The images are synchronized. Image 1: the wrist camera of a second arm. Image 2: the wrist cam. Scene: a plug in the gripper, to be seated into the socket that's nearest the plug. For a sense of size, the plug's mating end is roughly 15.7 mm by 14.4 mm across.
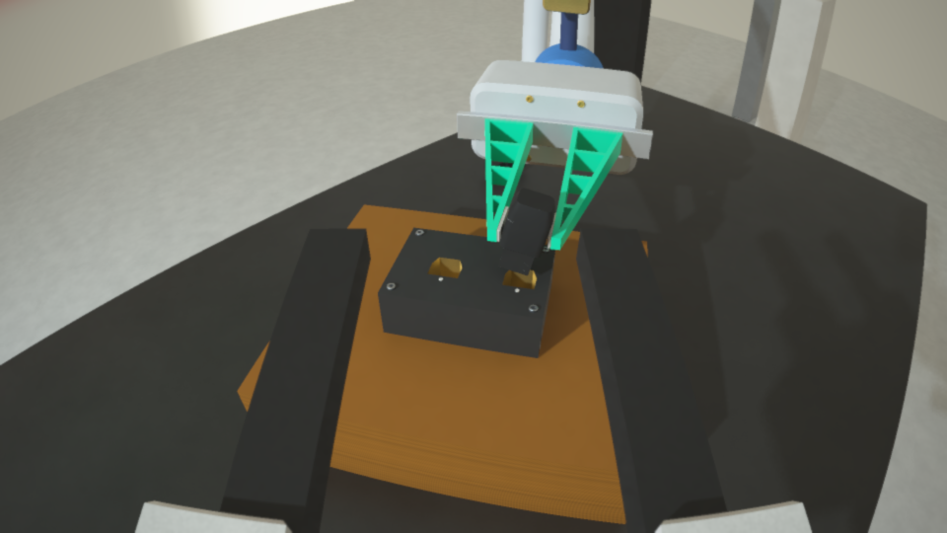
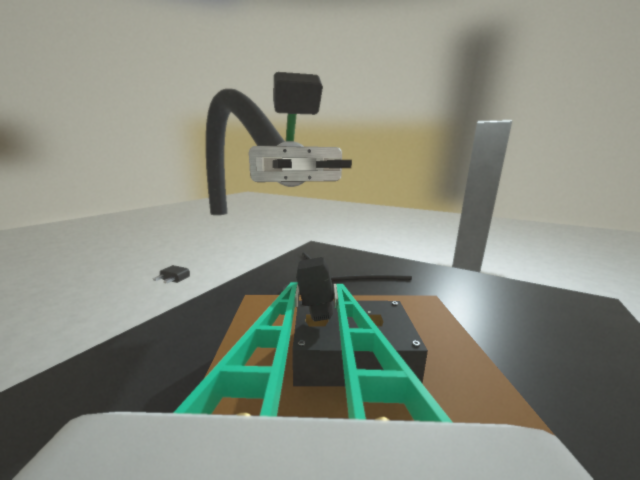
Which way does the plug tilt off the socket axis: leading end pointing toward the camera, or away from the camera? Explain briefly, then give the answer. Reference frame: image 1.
If it were straight, the plug would be seen about 52° from end-on
It's seen about 51° from end-on
Its tail end leans 52 - 51 = 1° toward the camera, so its leading end points away from the camera
Answer: away
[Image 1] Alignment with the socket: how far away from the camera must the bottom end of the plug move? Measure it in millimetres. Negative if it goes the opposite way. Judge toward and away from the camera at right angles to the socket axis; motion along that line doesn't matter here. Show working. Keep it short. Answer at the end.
Image 1: leading end at [515, 263], socket at [520, 277]
Image 2: leading end at [322, 314], socket at [317, 320]
Let g be the gap along the axis, d the offset away from image 1's camera, and s the offset to the right in image 1
s ≈ -3.1 mm
In image 1 it looks 7.4 mm out along the axis: 0.77 g + 0.63 d = 7.4
In image 2 it looks 3.7 mm out along the axis: 0.83 g - 0.55 d - 0.07 s = 3.7
Solving: g = 6.6 mm, d = 3.7 mm
Answer: -3.7
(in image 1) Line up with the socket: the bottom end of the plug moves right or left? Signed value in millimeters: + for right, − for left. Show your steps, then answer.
Leading end at [515, 263], socket at [520, 277]
Gap along the axis ≈ 6.6 mm
Pushed straight in, it lands at [514, 273]
Its miss has a component of 5.9 px left
Scale that way ≈ 1.93 px/mm
Offset = 5.9 / 1.93 = 3.1 mm
Answer: 3.1
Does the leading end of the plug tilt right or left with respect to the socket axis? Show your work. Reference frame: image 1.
Leading end at [515, 263]
30 mm back along its center line: [530, 216]
If it were straight, that would be at [518, 213]
The difference has a component of 12.3 px right
At about 2.08 px/mm, that's 12.3 / 2.08 = 5.9 mm
Its tail end leans asin(5.9 / 30) = 11° that way, so its leading end points left
Answer: left
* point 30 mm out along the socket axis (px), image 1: [523, 229]
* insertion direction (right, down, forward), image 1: [0.00, 0.78, 0.62]
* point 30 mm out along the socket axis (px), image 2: [317, 282]
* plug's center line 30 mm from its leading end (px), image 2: [313, 276]
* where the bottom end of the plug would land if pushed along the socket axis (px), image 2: [321, 322]
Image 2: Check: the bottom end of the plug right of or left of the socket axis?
right
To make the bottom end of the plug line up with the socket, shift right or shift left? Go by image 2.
left
